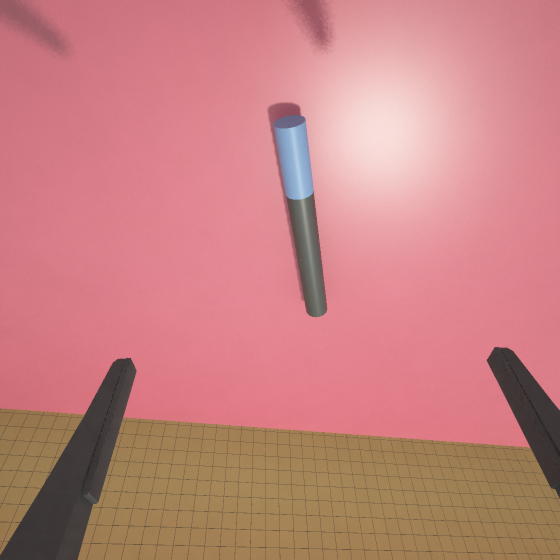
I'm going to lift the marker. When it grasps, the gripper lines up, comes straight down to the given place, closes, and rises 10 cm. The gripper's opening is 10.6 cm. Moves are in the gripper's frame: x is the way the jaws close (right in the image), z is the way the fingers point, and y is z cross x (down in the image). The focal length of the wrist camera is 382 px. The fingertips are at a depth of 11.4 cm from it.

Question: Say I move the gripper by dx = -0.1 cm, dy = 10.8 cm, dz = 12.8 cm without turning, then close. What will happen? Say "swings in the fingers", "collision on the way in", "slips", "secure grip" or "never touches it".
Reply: secure grip

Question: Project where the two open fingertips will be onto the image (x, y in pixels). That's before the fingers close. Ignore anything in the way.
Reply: (218, 301) and (362, 297)

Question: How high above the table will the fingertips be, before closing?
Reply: 0.6 cm
